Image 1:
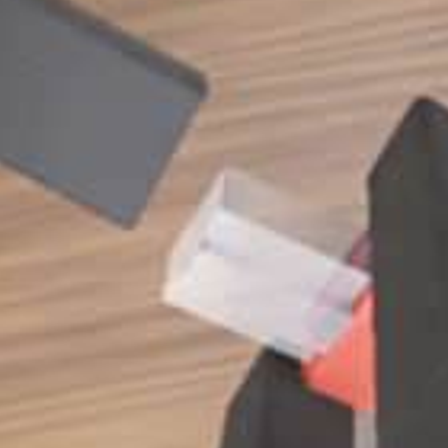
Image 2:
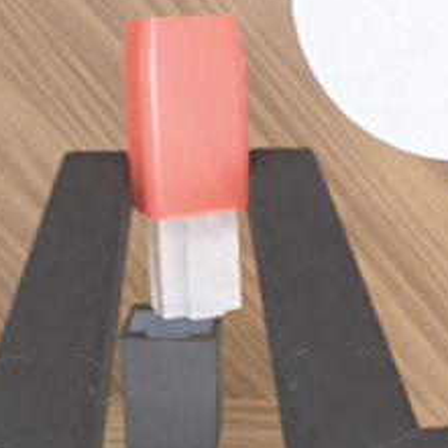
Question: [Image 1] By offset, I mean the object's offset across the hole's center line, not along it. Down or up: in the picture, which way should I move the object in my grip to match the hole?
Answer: up

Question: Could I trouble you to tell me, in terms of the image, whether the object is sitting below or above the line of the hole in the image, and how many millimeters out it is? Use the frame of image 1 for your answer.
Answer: Below, 5.5 mm

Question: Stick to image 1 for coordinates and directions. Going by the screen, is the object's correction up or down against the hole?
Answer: The correction is up on the screen.

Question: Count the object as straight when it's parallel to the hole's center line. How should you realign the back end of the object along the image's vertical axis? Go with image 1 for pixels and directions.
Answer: Tilt it down

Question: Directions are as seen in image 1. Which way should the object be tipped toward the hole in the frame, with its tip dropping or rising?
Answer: rising

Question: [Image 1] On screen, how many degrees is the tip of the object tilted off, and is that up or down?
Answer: 4°, down

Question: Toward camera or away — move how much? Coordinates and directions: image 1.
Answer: 5.2 mm away from the camera.

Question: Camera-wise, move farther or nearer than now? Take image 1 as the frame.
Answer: Farther

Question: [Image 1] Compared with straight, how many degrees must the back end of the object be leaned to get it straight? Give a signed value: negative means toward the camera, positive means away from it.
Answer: -7°

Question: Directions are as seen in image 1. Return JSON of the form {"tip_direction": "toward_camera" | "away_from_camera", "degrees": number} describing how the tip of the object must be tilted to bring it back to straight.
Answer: {"tip_direction": "away_from_camera", "degrees": 7}
